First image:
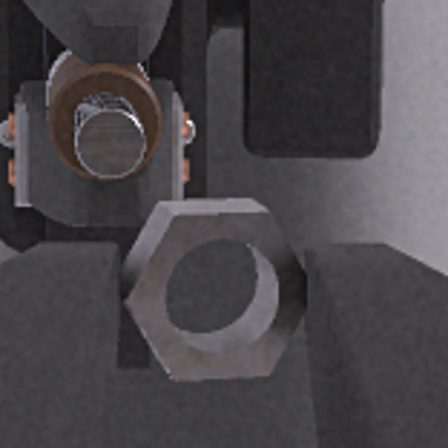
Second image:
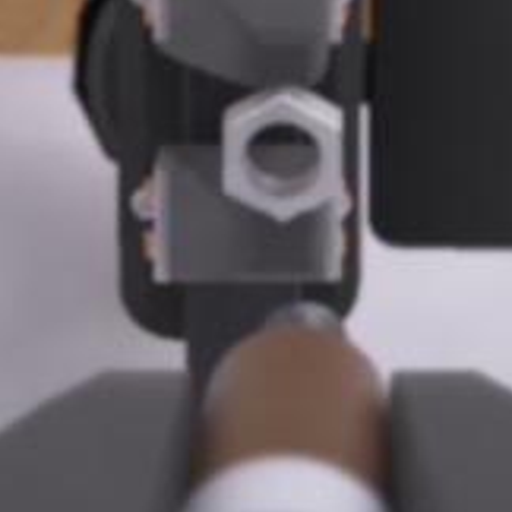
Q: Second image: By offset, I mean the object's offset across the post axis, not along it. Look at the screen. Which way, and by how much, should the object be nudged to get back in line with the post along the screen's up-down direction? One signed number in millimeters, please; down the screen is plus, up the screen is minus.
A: +6 mm
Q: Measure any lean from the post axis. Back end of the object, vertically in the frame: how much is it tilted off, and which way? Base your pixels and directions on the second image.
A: 7.7°, up
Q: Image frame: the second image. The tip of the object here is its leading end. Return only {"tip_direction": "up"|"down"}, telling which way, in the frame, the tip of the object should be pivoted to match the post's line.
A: {"tip_direction": "up"}
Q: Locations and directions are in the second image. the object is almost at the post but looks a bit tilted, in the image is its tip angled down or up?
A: its tip is angled down.
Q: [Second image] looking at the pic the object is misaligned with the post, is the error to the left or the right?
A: to the left
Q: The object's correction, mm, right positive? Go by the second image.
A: 3 mm
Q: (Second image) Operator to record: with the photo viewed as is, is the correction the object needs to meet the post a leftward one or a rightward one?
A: Rightward
